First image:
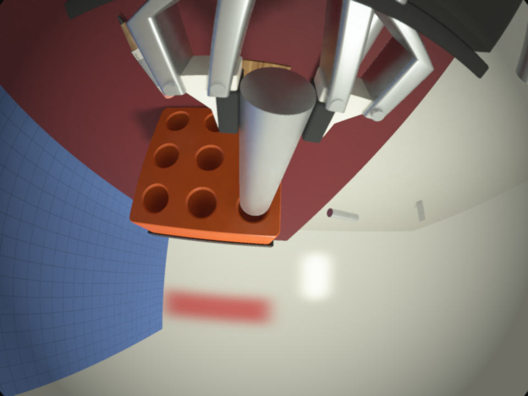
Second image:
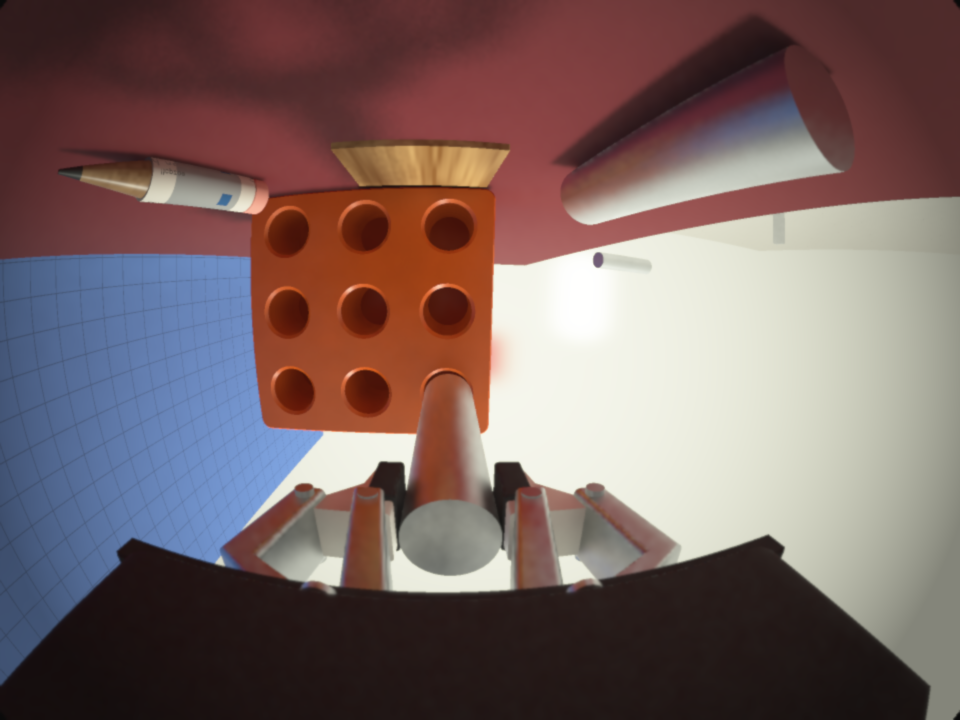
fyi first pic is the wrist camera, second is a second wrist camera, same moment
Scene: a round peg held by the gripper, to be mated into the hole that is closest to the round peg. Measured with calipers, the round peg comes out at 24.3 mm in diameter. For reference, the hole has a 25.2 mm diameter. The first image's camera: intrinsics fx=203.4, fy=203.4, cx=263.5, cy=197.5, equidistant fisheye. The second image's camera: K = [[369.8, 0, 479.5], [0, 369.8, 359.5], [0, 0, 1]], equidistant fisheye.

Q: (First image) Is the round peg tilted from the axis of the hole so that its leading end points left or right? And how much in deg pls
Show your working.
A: Leading end at (255, 200)
50 mm back along its center line: (261, 171)
If it were straight, that would be at (260, 171)
The difference has a component of 0.5 px right
At about 1.81 px/mm, that's 0.5 / 1.81 = 0.3 mm
Its back end leans asin(0.3 / 50) = 0° that way
So: 0°
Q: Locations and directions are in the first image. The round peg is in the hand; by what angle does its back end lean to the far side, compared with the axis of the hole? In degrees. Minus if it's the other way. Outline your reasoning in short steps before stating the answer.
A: If it were straight, the round peg would be seen about 19° from end-on
It's seen about 19° from end-on
Its back end leans 19 - 19 = 0°
So: 0
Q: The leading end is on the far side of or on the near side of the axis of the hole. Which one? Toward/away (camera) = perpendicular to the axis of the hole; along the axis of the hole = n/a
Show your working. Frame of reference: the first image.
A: The first image: leading end at (255, 200), hole at (253, 207)
The second image: leading end at (448, 397), hole at (446, 394)
Let g be the gap along the axis, d the offset away from the first image's camera, and s the offset to the right in the first image
s ≈ 0.6 mm
In the first image it looks 5.1 mm out along the axis: 0.3 g + 0.95 d - 0.01 s = 5.1
In the second image it looks 1.6 mm out along the axis: 0.3 g - 0.95 d + 0.08 s = 1.6
Solving: g = 11.1 mm, d = 1.9 mm
So: Far side
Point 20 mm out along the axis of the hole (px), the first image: (254, 199)
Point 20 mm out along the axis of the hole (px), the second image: (446, 406)
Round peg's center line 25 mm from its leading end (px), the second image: (448, 415)
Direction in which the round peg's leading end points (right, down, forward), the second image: [-0.08, -0.22, 0.97]
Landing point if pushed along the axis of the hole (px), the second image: (448, 390)
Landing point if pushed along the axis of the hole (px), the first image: (254, 205)
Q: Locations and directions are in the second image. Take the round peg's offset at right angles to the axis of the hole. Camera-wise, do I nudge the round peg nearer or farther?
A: farther
